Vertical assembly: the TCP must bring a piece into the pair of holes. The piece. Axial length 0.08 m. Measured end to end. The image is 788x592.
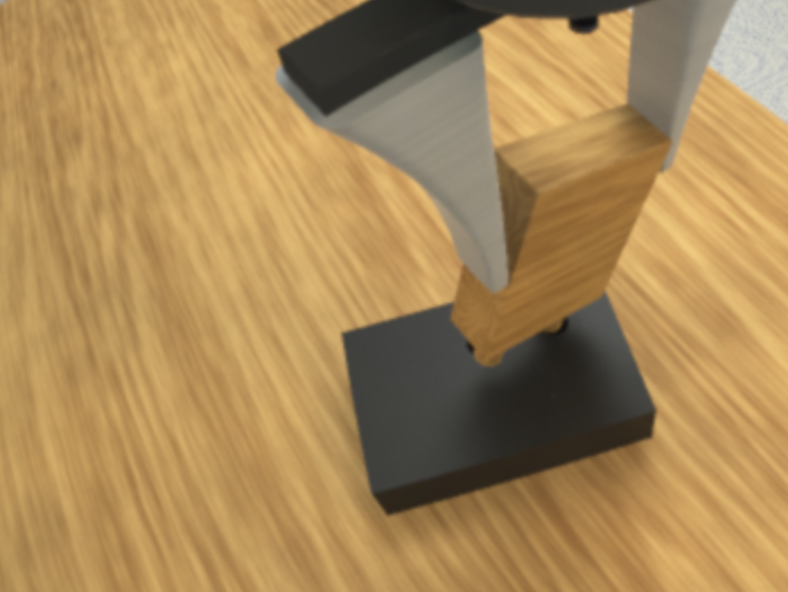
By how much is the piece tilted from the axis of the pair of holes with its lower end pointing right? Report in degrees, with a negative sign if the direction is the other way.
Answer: -17
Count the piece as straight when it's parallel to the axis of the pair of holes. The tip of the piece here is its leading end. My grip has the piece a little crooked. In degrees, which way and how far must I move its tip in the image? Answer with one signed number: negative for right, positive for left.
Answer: -17°
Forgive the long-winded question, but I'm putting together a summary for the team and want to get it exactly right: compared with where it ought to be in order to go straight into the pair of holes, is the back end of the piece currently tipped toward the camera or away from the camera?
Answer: Away
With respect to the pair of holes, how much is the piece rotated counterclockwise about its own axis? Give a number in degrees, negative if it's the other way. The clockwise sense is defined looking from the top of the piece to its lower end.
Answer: 24
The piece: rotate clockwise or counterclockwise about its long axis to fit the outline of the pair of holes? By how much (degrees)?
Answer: Clockwise, 24°
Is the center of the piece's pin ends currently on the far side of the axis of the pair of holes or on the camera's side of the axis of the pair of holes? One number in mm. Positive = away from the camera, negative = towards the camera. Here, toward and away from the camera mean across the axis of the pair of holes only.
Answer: -6
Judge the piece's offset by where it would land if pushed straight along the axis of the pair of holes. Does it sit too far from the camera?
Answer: No.
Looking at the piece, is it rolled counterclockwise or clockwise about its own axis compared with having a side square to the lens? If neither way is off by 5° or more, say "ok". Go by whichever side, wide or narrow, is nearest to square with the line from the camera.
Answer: Clockwise
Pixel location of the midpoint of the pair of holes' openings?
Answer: [517, 332]
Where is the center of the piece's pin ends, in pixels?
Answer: [518, 339]
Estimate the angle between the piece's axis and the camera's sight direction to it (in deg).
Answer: 38°
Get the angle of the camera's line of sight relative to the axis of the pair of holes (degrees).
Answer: 33°
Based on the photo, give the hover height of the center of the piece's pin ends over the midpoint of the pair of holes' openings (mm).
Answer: 6 mm
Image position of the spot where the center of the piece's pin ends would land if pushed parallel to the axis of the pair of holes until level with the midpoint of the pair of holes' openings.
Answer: [519, 349]
